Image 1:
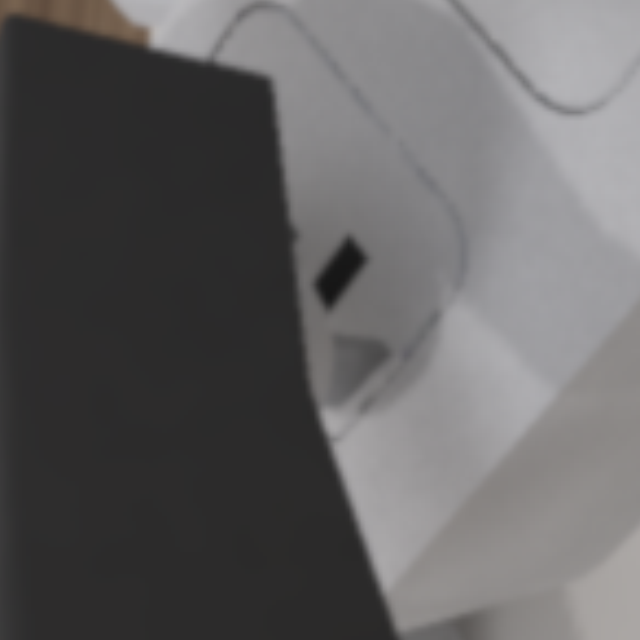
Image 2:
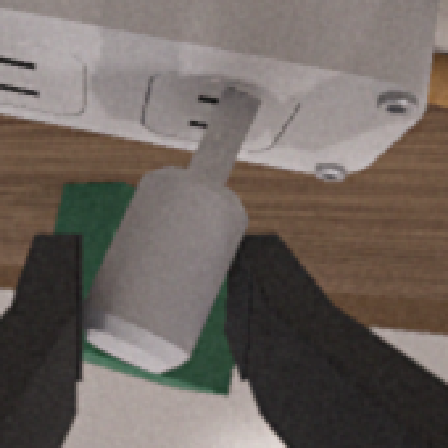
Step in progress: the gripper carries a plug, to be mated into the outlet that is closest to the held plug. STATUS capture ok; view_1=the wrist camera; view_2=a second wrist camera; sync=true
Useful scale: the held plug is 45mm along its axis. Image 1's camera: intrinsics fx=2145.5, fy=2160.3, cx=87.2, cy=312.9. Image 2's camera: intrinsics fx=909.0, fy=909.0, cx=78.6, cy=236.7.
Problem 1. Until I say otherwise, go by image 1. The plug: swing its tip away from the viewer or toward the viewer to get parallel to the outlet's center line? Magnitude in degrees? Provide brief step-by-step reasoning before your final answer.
If it were straight, the plug would be seen about 42° from end-on
It's seen about 32° from end-on
Its back end leans 42 - 32 = 10° toward the viewer, so its tip points away from the viewer
Final answer: 10° toward
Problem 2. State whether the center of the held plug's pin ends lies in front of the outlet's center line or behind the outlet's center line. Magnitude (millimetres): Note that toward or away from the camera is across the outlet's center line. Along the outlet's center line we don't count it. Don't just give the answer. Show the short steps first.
Image 1: tip at (317, 315), outlet at (289, 222)
Image 2: tip at (236, 107), outlet at (215, 115)
Let g be the gap along the axis, d the offset away from image 1's camera, and s the offset downward in image 1
s ≈ 7.5 mm
In image 1 it looks -1.6 mm out along the axis: 0.67 g + 0.74 d - 0.02 s = -1.6
In image 2 it looks -1.8 mm out along the axis: 0.93 g + 0.25 d - 0.26 s = -1.8
Solving: g = 0.9 mm, d = -2.8 mm
Final answer: 2.8 mm in front
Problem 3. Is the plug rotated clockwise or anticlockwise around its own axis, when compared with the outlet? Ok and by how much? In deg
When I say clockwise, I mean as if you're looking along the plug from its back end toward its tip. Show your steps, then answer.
Across its tip, its midline runs from (291, 342) to (343, 287)
Matched to the outlet, that would run from (291, 342) to (343, 287)
So it's rolled about 0°
Final answer: 0°
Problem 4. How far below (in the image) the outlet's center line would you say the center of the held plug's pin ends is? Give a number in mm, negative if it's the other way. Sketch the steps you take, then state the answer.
Tip at (317, 315), outlet at (289, 222)
Gap along the axis ≈ 0.8 mm
Pushed straight in, it lands at (324, 314)
Its miss has a component of 94.6 px toward the bottom of the picture
Scale that way ≈ 12.64 px/mm
Offset = 94.6 / 12.64 = 7.5 mm
Final answer: +7.5
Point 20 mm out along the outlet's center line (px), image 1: (107, 238)
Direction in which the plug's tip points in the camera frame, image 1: [0.61, 0.08, 0.79]
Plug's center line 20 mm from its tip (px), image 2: (188, 212)
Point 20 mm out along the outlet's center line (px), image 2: (195, 223)
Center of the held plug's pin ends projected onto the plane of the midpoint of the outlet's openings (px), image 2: (237, 102)
